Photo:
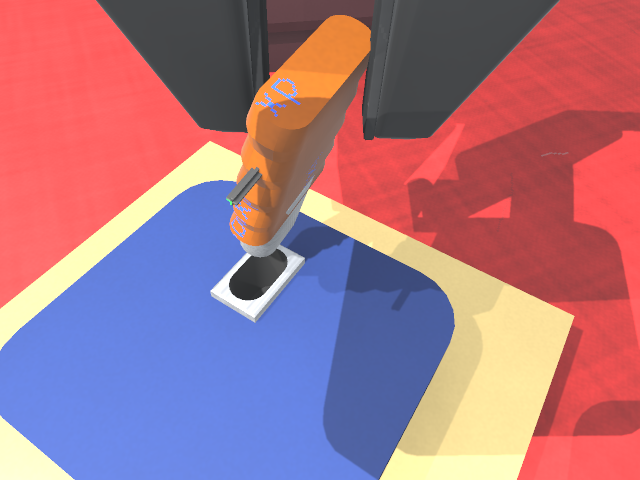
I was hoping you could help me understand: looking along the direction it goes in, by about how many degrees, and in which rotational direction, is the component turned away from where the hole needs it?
4° counterclockwise
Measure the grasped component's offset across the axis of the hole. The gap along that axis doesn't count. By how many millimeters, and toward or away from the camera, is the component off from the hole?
4 mm away from the camera.
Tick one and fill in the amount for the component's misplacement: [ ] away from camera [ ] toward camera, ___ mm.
Away from camera, 4 mm
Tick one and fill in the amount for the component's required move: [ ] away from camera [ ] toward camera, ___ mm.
Toward camera, 4 mm
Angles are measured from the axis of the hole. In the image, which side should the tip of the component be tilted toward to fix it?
Right
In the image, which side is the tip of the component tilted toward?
Left
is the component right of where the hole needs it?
yes
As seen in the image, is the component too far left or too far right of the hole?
Too far right
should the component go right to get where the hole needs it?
no
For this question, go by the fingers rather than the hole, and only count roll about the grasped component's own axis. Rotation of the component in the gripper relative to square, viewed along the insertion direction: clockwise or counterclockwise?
Clockwise
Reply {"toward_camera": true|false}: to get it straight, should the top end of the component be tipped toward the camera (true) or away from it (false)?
{"toward_camera": false}
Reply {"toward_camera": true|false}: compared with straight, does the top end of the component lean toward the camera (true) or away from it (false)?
{"toward_camera": true}
